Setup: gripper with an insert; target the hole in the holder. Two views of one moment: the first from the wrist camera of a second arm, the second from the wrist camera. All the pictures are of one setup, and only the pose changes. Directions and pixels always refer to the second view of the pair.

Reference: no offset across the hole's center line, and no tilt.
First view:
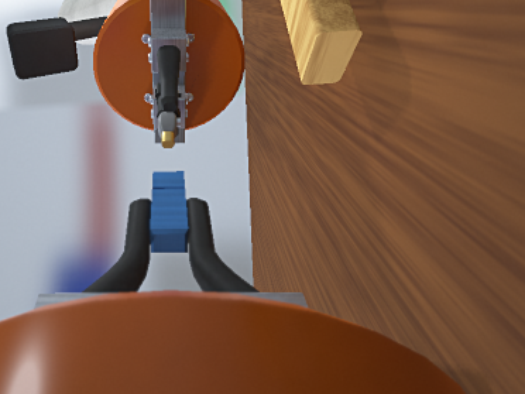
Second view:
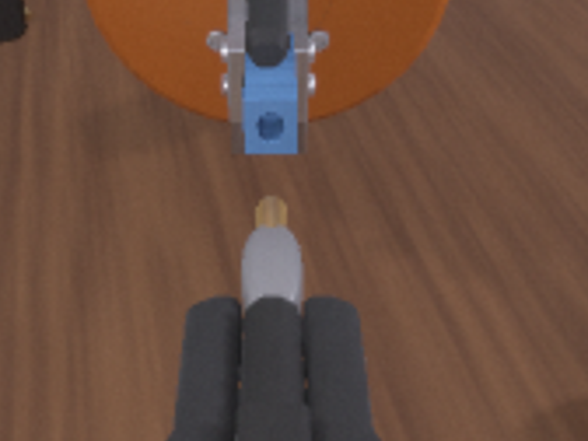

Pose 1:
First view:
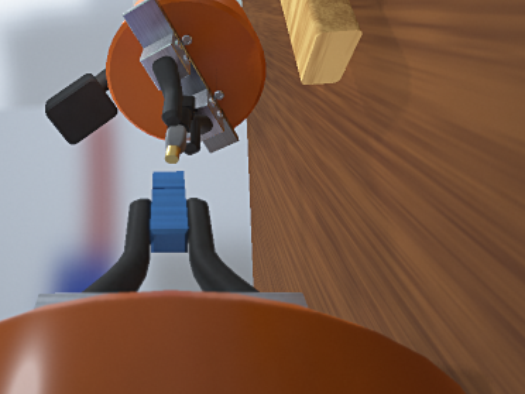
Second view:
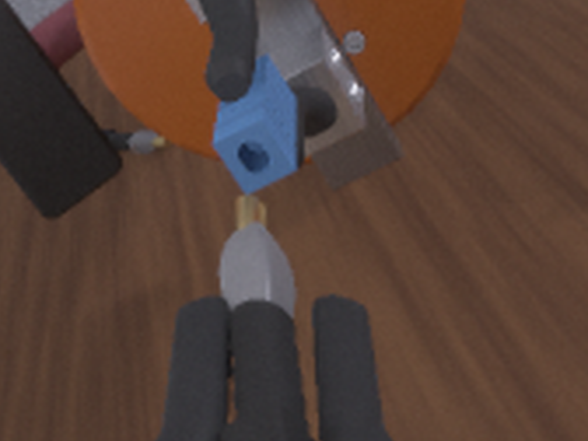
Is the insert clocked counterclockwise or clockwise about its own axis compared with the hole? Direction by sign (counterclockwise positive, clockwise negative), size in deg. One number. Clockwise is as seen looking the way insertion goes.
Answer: 1
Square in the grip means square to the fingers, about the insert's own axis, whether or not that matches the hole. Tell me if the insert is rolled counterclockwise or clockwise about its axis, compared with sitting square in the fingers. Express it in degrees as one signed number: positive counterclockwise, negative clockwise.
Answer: 31
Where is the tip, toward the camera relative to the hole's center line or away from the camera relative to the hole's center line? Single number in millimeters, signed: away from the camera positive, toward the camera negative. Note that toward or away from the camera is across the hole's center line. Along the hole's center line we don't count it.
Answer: 1.3
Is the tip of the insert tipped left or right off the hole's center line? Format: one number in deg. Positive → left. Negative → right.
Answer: 7
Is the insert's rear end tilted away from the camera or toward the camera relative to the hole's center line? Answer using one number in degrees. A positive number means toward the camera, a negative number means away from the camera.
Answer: -5
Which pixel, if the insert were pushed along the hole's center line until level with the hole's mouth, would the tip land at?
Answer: (253, 166)
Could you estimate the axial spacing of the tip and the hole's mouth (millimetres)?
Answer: 10.8 mm
